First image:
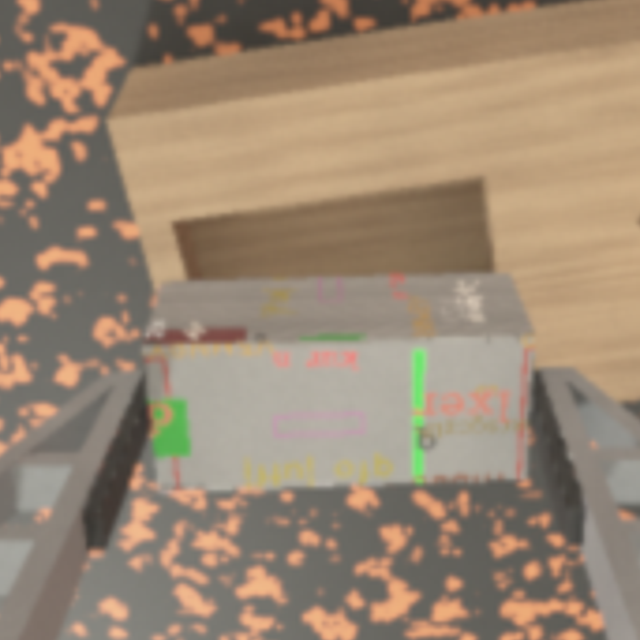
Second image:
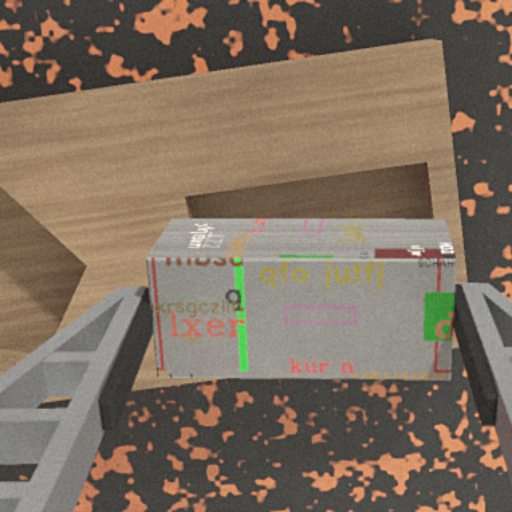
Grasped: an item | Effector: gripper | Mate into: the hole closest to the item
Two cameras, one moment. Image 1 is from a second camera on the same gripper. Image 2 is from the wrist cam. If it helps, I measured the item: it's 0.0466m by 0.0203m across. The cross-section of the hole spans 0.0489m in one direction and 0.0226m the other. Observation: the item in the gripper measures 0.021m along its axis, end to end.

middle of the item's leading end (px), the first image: (338, 344)
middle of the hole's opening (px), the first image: (339, 263)
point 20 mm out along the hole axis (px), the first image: (339, 327)
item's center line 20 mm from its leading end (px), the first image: (342, 414)
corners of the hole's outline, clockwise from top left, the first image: (170, 221), (486, 175), (499, 304), (204, 345)
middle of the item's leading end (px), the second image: (309, 273)
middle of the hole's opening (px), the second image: (313, 234)
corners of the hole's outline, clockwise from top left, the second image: (184, 196), (427, 161), (439, 271), (205, 303)
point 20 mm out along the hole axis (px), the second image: (310, 258)
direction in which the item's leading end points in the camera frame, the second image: [0.03, -0.38, 0.92]
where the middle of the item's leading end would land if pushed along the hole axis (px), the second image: (314, 239)
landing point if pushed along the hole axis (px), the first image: (338, 258)
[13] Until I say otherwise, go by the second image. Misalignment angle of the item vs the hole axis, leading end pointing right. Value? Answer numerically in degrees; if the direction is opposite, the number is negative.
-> +1.4
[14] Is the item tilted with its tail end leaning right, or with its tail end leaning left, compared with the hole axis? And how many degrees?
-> left, 1.4°
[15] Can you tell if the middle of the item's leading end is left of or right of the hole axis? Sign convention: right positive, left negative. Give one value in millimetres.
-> +0.1
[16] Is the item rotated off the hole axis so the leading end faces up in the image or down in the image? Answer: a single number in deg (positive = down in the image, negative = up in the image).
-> -5.6
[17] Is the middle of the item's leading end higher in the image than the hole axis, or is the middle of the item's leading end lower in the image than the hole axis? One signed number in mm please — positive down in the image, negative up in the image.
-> +1.0
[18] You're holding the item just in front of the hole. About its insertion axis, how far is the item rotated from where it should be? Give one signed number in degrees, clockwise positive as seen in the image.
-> +7.9°
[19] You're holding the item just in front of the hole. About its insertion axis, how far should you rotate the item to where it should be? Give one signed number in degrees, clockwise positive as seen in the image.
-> -7.9°
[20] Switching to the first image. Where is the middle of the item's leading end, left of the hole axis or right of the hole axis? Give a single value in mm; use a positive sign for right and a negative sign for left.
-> -0.1
